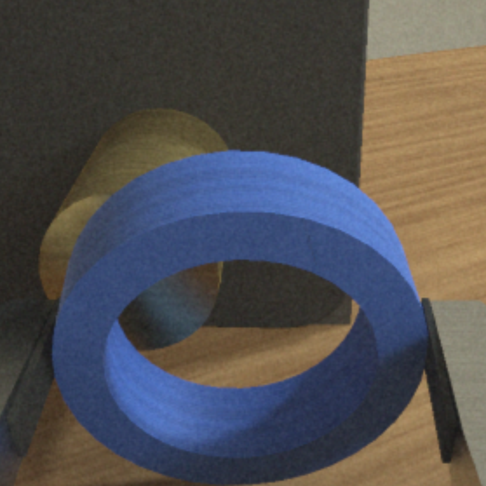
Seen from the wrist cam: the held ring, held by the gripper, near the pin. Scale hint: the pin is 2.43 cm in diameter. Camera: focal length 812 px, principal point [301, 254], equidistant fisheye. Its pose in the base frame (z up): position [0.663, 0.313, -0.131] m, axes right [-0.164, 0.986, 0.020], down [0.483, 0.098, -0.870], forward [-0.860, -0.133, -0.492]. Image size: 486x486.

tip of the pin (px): [127, 276]
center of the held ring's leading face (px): [237, 300]
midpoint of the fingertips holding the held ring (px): [240, 316]
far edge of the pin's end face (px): [114, 347]
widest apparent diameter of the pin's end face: 183 px
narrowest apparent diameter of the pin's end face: 154 px
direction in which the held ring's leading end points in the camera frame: [-0.09, -0.59, 0.80]
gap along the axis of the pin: 4.7 mm
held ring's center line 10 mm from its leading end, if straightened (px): [231, 348]
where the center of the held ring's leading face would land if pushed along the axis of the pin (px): [240, 280]

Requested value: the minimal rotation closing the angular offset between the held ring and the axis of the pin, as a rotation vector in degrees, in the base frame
[1, -7, -6]

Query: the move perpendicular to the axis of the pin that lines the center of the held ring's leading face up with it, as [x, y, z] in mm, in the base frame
[2.4, -14.6, 0.4]

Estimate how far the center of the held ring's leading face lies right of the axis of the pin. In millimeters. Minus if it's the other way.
14.4

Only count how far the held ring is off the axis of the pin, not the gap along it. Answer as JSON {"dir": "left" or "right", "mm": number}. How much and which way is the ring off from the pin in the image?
{"dir": "right", "mm": 14.4}

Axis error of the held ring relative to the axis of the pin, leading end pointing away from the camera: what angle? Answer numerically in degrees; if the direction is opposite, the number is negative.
-5

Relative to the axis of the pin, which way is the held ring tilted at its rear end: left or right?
right

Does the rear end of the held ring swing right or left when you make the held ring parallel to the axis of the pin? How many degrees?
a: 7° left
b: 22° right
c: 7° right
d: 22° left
a

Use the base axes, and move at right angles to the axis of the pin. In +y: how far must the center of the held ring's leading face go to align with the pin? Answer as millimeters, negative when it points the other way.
-14.6

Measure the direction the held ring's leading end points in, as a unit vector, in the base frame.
[-0.96, -0.26, 0.12]
